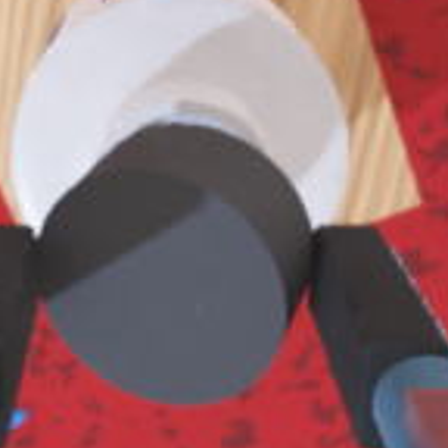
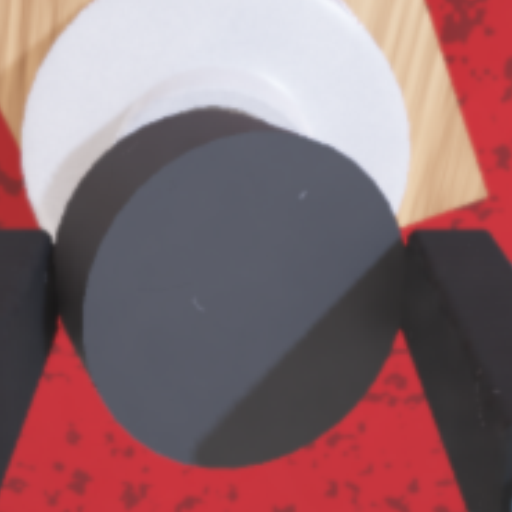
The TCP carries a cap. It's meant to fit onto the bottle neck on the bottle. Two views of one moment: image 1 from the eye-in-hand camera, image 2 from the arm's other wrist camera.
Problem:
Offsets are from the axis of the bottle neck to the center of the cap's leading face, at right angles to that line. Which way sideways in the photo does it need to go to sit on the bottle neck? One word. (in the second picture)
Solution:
right

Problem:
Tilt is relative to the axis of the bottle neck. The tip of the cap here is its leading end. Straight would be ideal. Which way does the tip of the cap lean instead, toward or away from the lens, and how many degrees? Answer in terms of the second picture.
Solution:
Away from the lens, 8.7°

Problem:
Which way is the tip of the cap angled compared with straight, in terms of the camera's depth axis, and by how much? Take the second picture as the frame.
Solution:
Away from the camera, 8.7°
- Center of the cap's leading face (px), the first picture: (195, 237)
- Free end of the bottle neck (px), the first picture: (182, 189)
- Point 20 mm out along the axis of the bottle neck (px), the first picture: (186, 228)
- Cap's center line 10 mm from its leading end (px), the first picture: (174, 266)
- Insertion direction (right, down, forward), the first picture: [0.00, -0.36, 0.93]
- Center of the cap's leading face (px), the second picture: (201, 258)
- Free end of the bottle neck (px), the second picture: (214, 193)
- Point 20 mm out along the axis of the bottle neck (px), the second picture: (211, 245)
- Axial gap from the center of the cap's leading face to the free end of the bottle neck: 23.9 mm
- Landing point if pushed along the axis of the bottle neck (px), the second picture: (206, 193)
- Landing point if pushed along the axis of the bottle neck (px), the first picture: (189, 189)

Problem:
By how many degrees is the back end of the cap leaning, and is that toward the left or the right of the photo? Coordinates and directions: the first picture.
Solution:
22.2°, toward the left.

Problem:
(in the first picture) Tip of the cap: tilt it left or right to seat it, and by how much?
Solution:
Left by 22.2°
